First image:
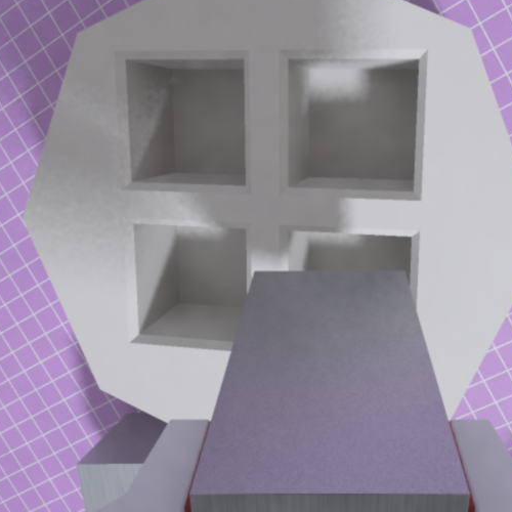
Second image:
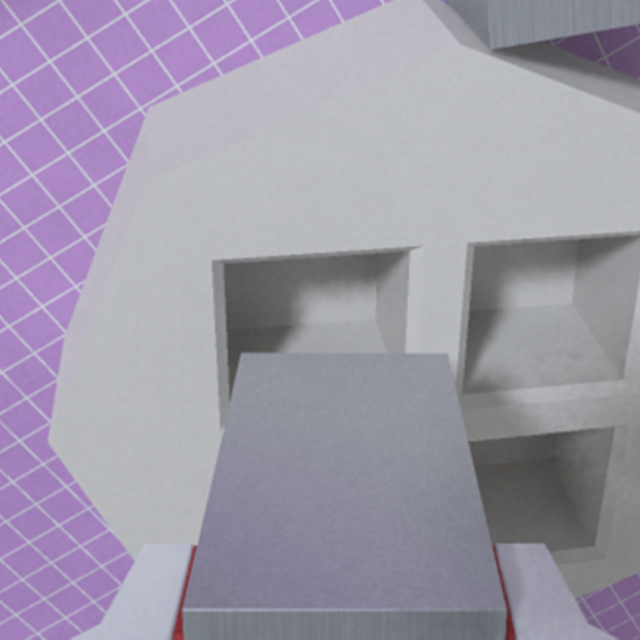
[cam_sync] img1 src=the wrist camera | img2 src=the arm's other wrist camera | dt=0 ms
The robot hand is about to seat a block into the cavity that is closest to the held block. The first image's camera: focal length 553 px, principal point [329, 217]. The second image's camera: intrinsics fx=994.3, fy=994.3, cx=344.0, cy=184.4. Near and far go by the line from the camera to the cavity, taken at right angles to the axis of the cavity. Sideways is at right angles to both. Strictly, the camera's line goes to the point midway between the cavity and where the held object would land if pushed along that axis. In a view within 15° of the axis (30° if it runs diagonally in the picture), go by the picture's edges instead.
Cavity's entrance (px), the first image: [346, 295]
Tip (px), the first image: [329, 335]
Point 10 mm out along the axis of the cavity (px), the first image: [341, 308]
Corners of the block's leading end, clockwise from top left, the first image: [254, 270], [404, 270], [398, 394], [261, 394]
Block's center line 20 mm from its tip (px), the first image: [329, 395]
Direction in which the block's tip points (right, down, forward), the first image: [0.00, -0.35, 0.94]
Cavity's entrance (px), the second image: [319, 341]
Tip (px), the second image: [344, 445]
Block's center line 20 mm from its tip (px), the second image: [344, 522]
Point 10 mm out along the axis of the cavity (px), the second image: [327, 375]
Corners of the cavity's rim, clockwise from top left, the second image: [223, 269], [412, 256], [405, 406], [230, 423]
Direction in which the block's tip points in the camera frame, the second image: [0.00, -0.27, 0.96]
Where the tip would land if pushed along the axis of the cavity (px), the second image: [319, 341]
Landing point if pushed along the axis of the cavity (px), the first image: [346, 295]
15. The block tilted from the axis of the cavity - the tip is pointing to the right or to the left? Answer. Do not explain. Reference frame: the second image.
Right
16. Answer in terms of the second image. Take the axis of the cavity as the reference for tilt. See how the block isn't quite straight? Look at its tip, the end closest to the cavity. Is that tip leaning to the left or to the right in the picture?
Right
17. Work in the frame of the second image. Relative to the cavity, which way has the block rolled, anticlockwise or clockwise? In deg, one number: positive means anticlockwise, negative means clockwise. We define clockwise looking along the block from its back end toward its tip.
0
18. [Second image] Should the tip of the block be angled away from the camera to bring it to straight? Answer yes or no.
no
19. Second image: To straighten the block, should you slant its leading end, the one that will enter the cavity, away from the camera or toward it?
toward
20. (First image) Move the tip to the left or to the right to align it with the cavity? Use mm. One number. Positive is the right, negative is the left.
0.0
